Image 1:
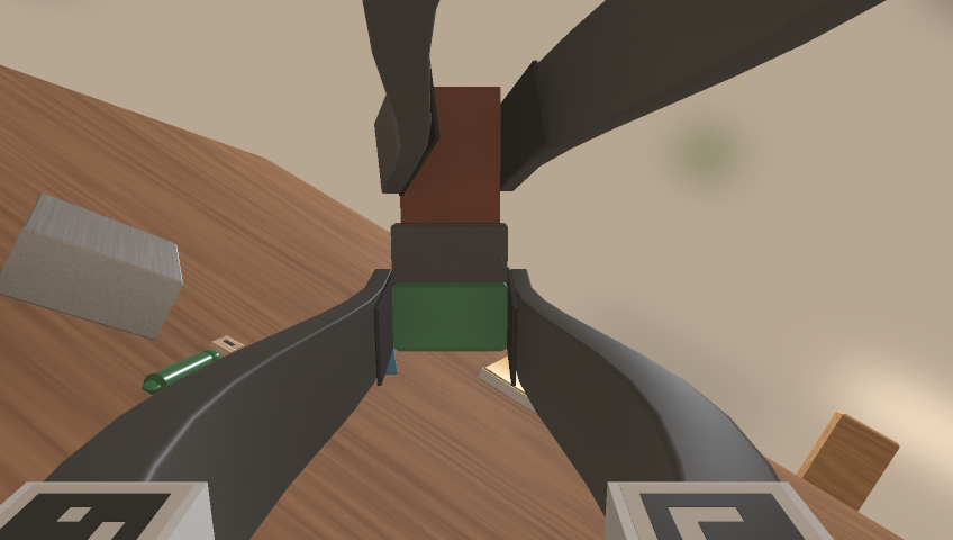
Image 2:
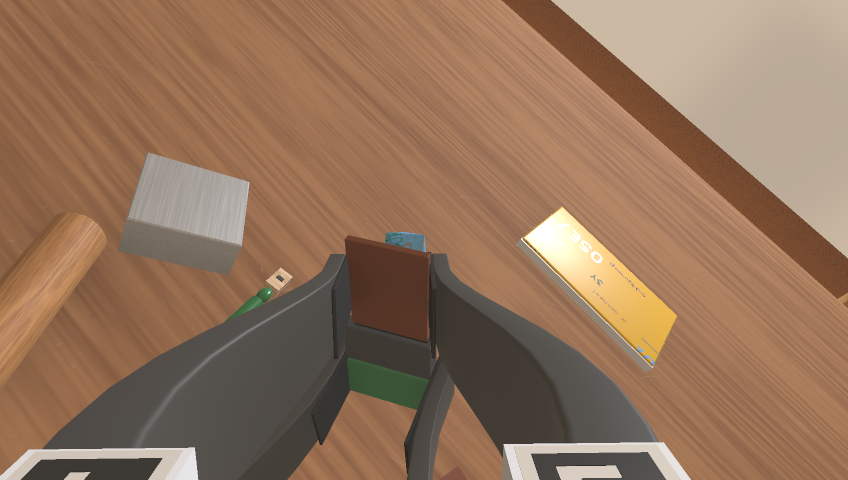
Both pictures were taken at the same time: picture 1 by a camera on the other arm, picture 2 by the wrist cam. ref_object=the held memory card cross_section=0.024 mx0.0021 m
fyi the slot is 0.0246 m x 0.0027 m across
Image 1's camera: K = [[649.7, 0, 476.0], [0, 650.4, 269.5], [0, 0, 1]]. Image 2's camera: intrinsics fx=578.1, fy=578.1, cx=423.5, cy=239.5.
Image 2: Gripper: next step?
It's lined up and straight, so guide it straight in.

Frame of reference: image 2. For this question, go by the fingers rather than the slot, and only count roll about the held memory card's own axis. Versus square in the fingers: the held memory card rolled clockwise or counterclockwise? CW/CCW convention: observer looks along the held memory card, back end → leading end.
clockwise
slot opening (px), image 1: (449, 223)
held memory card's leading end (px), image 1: (450, 223)
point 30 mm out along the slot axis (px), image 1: (448, 96)
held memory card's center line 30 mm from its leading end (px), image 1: (449, 95)
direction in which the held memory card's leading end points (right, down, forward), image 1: [0.00, 0.98, 0.18]
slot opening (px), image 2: (389, 330)
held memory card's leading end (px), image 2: (390, 329)
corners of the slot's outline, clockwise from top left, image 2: (354, 317), (429, 337), (426, 343), (350, 323)
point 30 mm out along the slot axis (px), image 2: (386, 251)
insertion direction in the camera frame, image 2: [-0.01, 0.80, 0.60]
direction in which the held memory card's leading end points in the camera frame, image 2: [-0.01, 0.80, 0.60]
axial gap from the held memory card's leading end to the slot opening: 0.2 mm
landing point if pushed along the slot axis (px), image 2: (390, 330)
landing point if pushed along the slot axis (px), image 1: (450, 223)

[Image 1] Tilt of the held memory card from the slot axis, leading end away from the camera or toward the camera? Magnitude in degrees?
away, 0.3°
